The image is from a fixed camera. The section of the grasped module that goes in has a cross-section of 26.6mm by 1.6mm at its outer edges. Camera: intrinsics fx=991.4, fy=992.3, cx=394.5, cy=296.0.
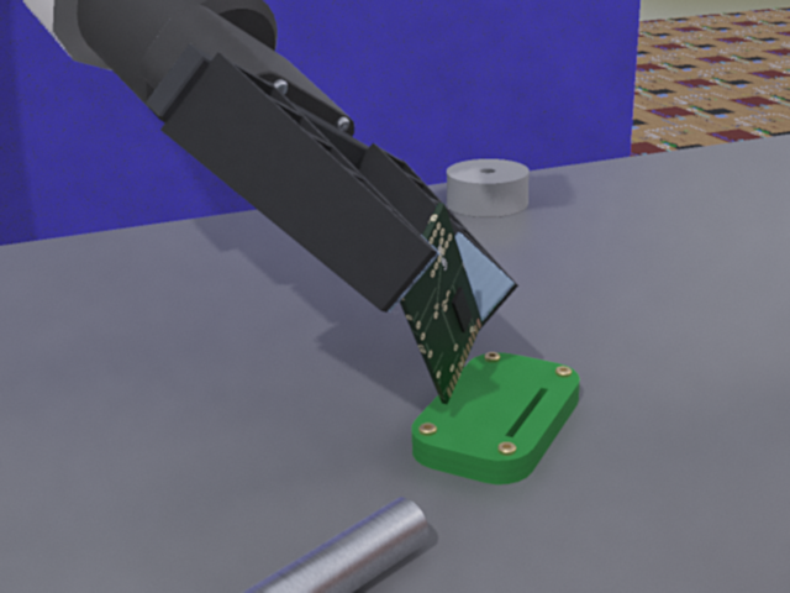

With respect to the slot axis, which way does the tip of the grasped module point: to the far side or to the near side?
far side

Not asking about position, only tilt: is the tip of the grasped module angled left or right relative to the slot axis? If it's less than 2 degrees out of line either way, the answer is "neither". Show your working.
Tip at (462, 362)
30 mm back along its center line: (437, 292)
If it were straight, that would be at (462, 255)
The difference has a component of 22.7 px left
At about 4.09 px/mm, that's 22.7 / 4.09 = 5.6 mm
Its tail end leans asin(5.6 / 30) = 11° that way, so its tip points right
Final answer: right

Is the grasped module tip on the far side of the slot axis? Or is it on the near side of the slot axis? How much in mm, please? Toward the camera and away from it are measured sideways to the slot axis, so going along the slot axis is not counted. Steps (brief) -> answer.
Tip at (462, 362), slot at (527, 411)
Gap along the axis ≈ 13.0 mm
Pushed straight in, it lands at (463, 405)
Its miss has a component of 4.7 px to the far side
Scale that way ≈ 1.93 px/mm
Offset = 4.7 / 1.93 = 2.4 mm
Final answer: 2.4 mm to the far side
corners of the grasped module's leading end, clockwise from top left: (477, 321), (482, 322), (447, 405), (441, 403)
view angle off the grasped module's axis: 36 degrees
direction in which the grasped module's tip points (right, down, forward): [0.26, 0.61, 0.75]
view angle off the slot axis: 59 degrees
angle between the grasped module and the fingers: 74 degrees
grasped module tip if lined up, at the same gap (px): (528, 367)
